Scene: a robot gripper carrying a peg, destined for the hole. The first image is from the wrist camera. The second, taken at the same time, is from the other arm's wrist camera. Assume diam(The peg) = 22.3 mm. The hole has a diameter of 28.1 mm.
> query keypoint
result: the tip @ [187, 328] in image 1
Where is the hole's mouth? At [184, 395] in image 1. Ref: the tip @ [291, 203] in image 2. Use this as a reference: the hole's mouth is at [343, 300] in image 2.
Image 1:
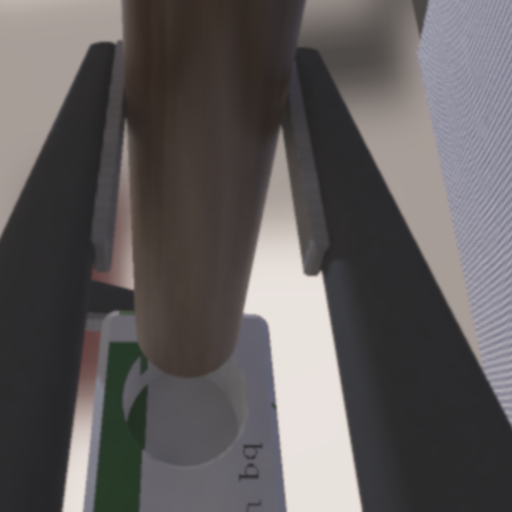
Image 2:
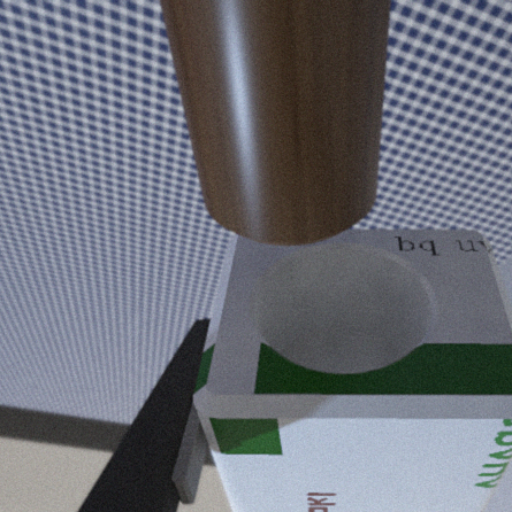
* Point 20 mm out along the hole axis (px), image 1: [188, 357]
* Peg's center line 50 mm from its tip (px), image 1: [198, 184]
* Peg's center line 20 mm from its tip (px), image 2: [279, 33]
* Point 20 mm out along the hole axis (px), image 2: [345, 188]
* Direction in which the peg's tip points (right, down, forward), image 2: [-0.01, 0.66, 0.75]
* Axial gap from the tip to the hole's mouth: 17.8 mm
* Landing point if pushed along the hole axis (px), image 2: [298, 300]
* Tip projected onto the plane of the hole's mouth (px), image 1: [184, 364]
